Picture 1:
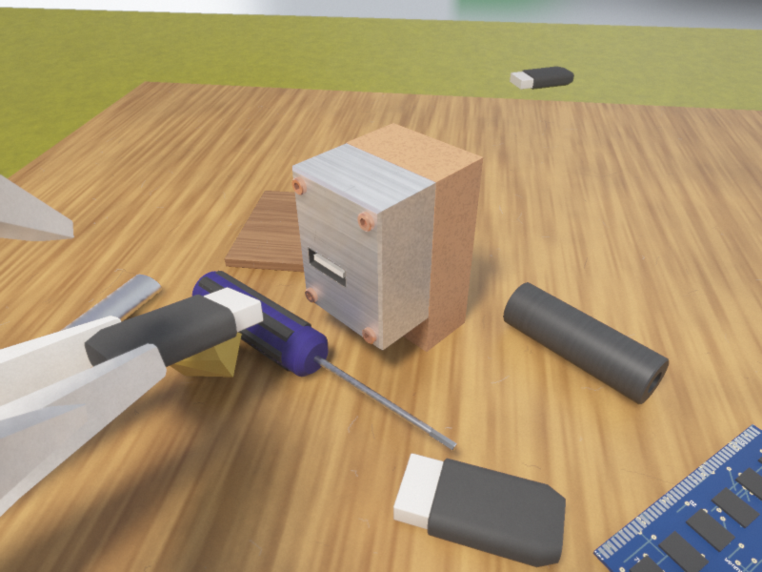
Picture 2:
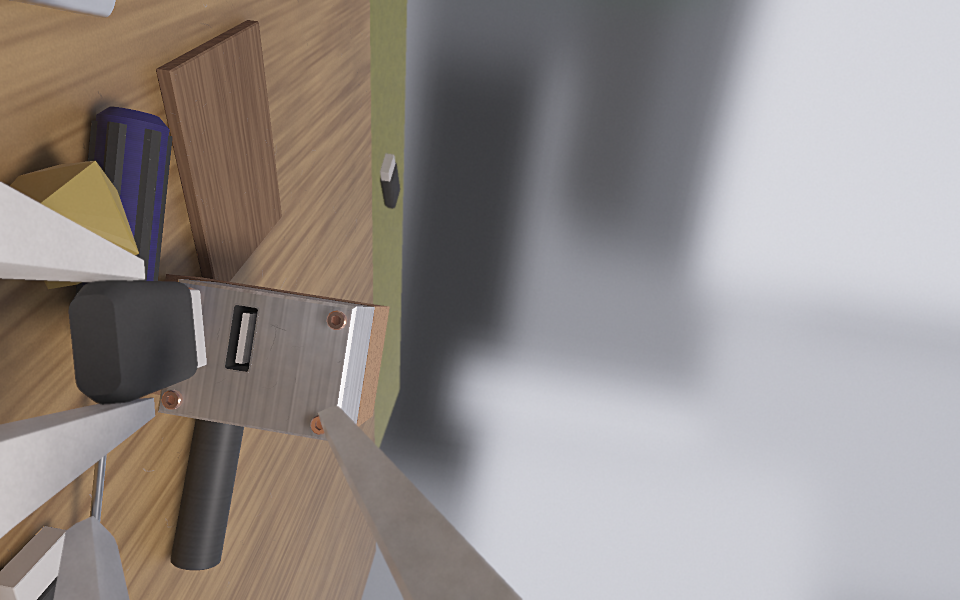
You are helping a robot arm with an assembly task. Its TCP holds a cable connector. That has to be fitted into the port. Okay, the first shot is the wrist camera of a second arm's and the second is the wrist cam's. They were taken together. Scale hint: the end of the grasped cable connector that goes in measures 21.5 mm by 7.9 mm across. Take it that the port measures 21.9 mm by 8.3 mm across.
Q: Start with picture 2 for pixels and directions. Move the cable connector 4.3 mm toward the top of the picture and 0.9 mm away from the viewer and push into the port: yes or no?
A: No. That move goes the wrong way. Swing the cable connector's tail end 3° toward the top of the picture and 9° away from the viewer, pivoting on its tip. Twist it 14° clockwise, as seen from its tail end. Move the cable connector 4.3 mm toward the bottom of the picture and 0.9 mm away from the viewer. Then push it straight in.
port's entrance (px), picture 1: (326, 267)
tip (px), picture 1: (245, 303)
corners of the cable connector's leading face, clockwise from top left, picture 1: (227, 287), (260, 300), (263, 321), (230, 306)
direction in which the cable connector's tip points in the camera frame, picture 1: [0.69, -0.32, 0.65]
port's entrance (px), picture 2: (241, 338)
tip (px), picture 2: (189, 328)
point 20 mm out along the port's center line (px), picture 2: (212, 341)
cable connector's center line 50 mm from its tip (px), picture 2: (100, 344)
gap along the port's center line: 35.1 mm
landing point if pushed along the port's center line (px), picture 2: (243, 325)
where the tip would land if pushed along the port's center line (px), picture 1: (319, 262)
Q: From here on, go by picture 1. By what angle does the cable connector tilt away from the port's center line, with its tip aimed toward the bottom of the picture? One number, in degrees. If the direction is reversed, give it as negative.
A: +7
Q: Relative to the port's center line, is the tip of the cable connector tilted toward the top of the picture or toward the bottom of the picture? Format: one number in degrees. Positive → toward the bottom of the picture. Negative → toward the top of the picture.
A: +7
